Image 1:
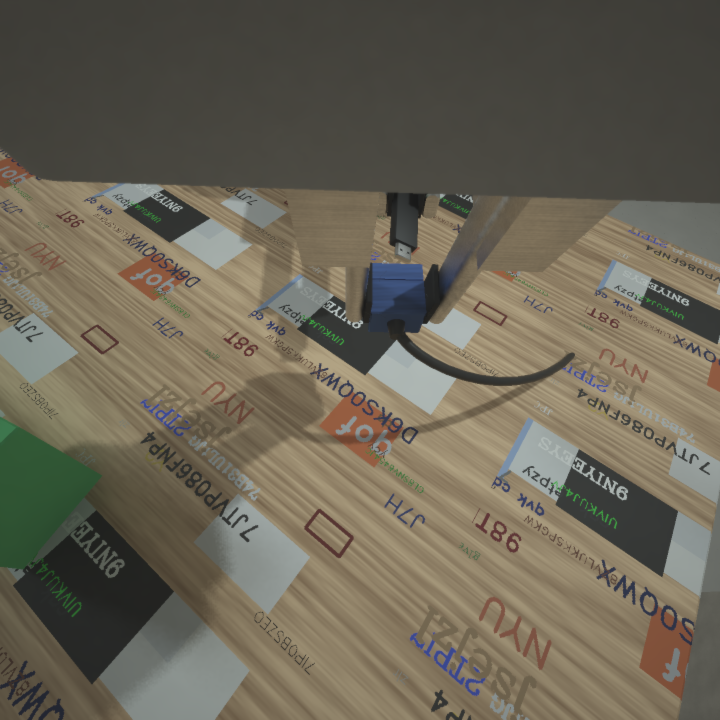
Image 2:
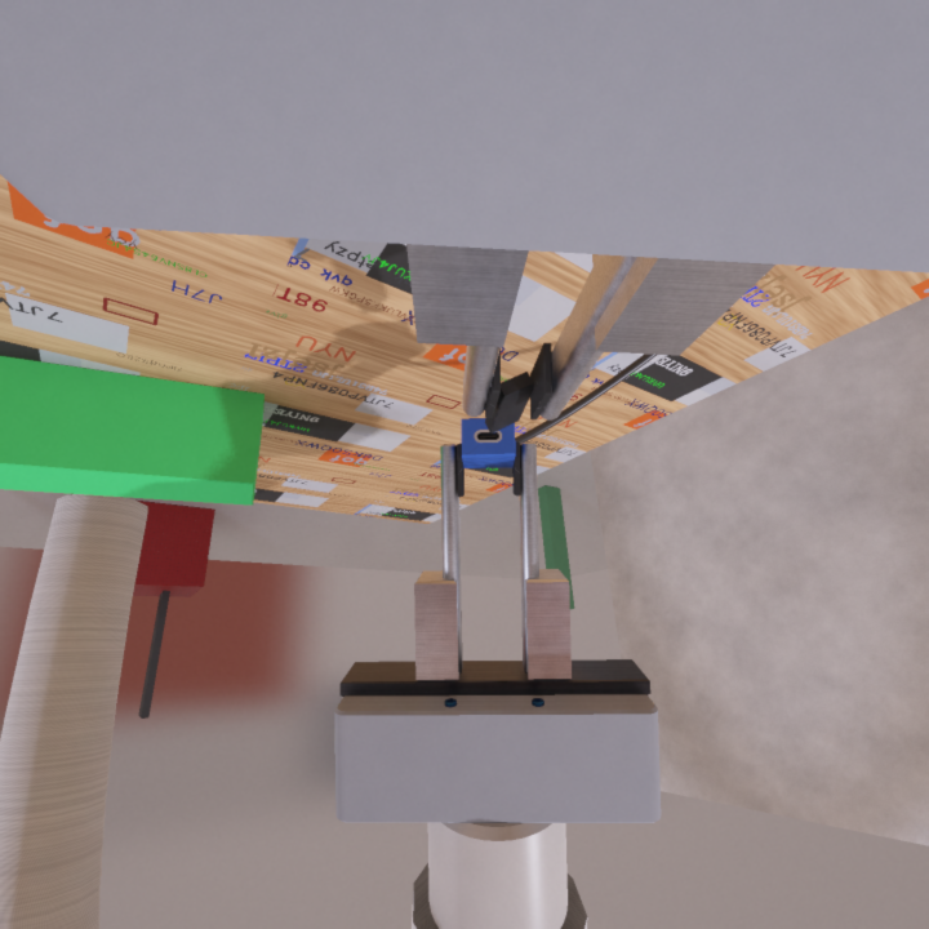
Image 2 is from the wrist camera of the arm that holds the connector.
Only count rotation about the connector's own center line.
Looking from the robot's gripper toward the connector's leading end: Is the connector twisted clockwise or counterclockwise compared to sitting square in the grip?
counterclockwise
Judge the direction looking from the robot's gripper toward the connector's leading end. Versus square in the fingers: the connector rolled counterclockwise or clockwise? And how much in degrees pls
28° counterclockwise
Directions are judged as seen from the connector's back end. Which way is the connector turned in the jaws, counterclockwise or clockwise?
counterclockwise
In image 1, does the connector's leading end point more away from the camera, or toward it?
toward
